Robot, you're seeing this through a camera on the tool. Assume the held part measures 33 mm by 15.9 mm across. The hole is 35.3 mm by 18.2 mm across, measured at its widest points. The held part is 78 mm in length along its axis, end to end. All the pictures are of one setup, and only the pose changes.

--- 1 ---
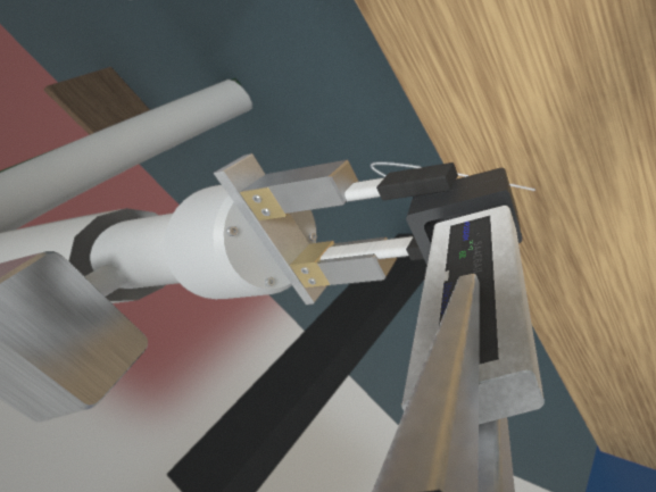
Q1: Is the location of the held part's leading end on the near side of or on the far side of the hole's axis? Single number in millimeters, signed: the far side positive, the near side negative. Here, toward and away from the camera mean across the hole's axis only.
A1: -4.5
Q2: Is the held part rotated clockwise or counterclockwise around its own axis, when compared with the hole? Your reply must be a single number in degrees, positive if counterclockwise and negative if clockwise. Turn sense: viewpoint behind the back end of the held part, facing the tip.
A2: 0
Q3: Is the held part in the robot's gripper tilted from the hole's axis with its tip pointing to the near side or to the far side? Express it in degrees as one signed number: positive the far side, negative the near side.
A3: 0
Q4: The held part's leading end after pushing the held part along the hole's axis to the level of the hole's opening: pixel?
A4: [476, 221]

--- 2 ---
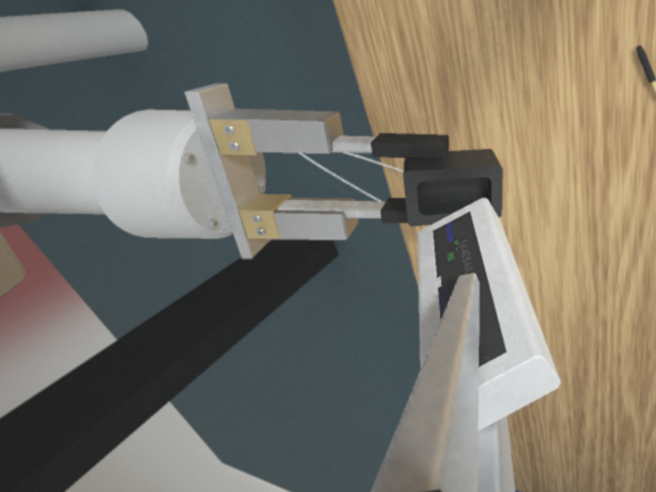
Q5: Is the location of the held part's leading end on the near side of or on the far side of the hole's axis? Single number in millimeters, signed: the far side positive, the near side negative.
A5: 1.8
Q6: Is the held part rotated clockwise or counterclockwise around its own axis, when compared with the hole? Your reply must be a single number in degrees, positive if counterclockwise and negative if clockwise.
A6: 27
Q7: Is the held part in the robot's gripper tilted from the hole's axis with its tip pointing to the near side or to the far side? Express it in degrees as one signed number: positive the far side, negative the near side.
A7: -2
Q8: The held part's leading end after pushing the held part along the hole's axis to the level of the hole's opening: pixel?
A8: [453, 200]

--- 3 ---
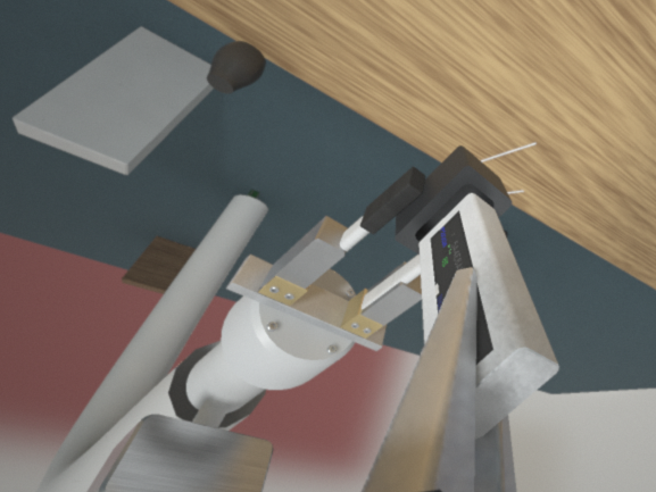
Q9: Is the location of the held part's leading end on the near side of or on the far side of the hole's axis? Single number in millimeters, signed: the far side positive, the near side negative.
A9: -0.4
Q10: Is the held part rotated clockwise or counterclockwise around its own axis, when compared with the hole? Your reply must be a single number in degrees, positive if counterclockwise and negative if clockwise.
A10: 0
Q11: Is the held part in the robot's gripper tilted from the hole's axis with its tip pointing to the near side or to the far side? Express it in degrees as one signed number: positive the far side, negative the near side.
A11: 0
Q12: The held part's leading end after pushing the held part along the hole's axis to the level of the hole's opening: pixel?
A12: [455, 219]

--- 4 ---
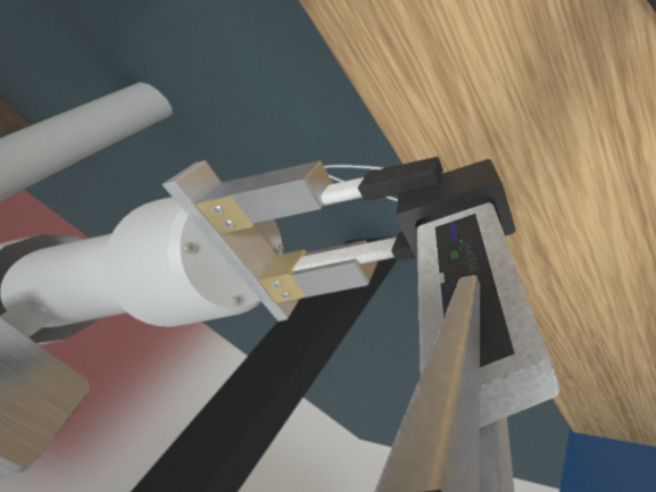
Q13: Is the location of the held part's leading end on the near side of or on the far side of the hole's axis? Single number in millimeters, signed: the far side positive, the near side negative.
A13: -1.0
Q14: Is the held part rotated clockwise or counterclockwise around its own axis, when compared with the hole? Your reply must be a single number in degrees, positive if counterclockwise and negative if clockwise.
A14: 0
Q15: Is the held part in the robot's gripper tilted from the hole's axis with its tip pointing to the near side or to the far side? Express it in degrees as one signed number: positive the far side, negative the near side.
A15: 0
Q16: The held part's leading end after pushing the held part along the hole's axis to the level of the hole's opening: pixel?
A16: [458, 222]

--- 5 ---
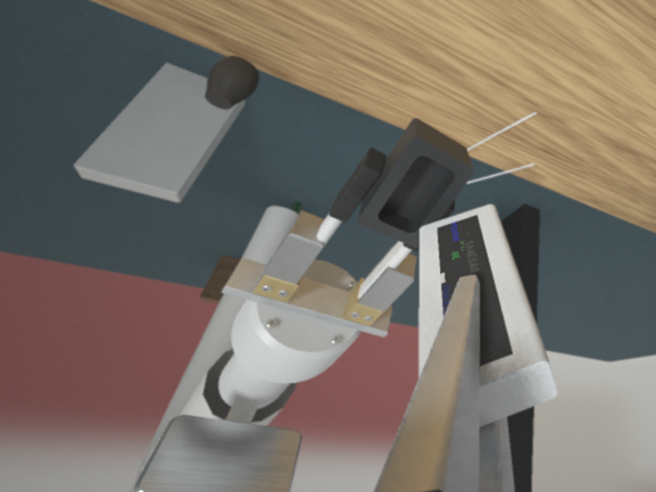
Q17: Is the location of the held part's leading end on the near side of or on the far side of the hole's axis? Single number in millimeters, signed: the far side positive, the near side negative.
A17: 13.8
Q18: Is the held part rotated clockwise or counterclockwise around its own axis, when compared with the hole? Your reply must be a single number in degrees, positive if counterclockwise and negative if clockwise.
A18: -39
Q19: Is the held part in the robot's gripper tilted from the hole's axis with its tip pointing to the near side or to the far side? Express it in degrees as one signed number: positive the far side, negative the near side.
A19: 1
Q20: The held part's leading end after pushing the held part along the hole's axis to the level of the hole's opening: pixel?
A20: [459, 218]
